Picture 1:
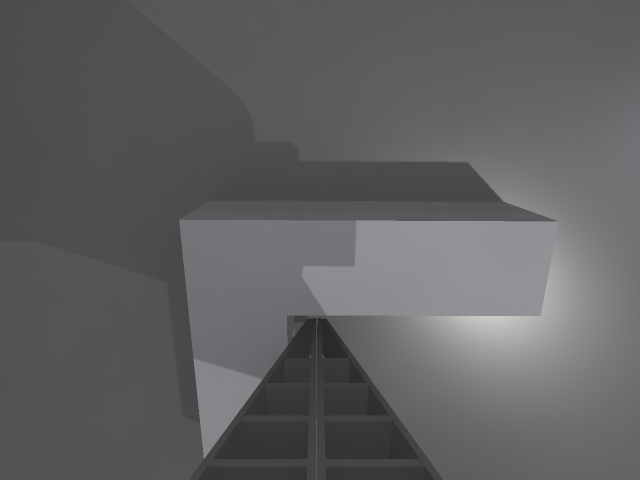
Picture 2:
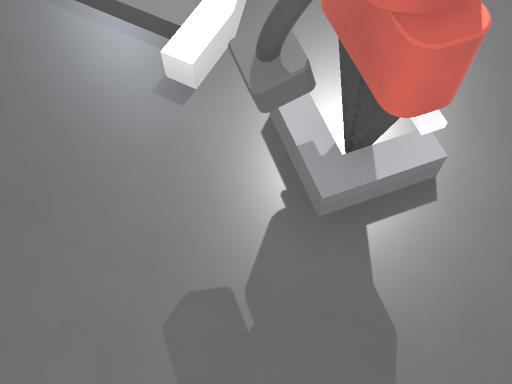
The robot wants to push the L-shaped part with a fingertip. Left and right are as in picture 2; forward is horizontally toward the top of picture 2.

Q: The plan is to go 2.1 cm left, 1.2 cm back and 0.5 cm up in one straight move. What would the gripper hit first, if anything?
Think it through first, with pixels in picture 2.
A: Path of the gripper's tip: (354, 151) to (329, 161)
Height above the table: 1.3 cm to 1.7 cm
After 0.6 cm, a finger hits the L-shaped part at (347, 153).
Answer: The L-shaped part
